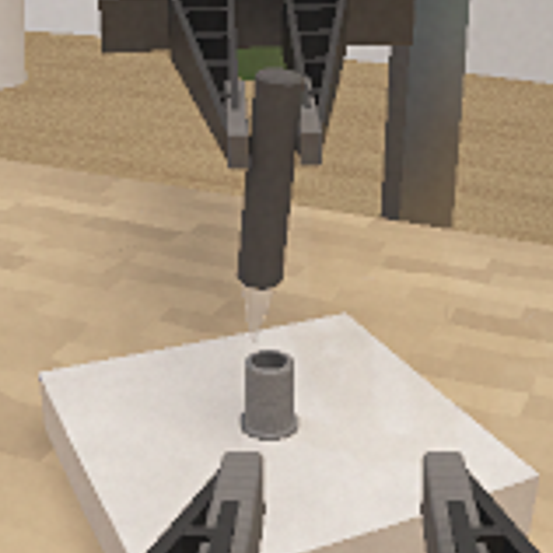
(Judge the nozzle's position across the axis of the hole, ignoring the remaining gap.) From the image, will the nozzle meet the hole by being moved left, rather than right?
No

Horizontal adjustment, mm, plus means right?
5.1 mm

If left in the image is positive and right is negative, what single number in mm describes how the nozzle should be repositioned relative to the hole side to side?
-5.1 mm

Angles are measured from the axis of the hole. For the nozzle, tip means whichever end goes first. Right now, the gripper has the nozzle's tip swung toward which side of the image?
Left

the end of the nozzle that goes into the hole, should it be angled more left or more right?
right

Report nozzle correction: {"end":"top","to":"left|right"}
{"end":"top","to":"left"}

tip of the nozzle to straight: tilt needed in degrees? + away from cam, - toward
-3°
